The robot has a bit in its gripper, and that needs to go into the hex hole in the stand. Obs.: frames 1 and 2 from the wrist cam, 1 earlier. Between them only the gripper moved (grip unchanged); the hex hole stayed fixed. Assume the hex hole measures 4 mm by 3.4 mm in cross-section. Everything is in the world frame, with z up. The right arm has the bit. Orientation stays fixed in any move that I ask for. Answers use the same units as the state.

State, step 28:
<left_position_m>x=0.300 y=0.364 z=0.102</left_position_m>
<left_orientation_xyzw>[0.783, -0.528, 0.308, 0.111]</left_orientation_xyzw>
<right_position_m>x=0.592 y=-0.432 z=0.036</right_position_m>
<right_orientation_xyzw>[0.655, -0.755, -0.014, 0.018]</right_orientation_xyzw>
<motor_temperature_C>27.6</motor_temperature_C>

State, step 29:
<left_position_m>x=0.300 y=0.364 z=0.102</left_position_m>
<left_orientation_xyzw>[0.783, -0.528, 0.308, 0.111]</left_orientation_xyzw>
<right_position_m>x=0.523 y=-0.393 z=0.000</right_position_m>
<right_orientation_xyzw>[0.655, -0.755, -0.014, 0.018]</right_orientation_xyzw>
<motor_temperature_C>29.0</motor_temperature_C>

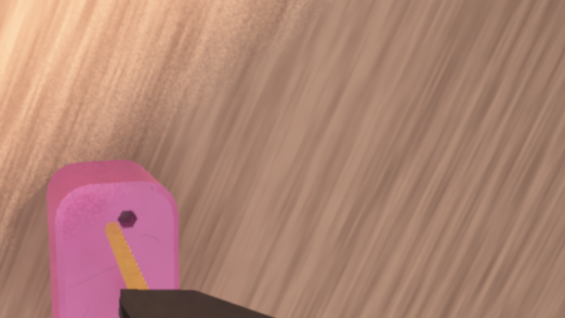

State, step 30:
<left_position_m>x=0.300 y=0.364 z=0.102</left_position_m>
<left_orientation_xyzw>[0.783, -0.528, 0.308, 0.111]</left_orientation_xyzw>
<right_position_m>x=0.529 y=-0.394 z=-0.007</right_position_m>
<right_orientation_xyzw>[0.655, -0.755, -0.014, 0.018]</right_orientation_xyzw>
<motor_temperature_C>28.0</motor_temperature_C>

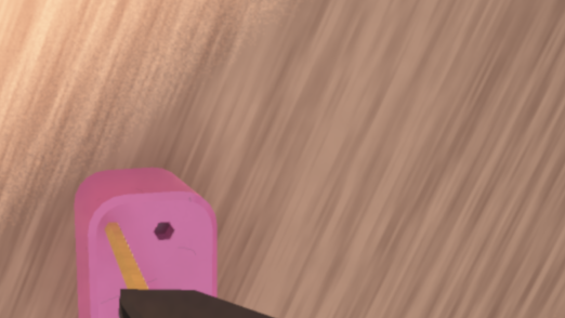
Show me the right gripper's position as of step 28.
x=0.592 y=-0.432 z=0.036
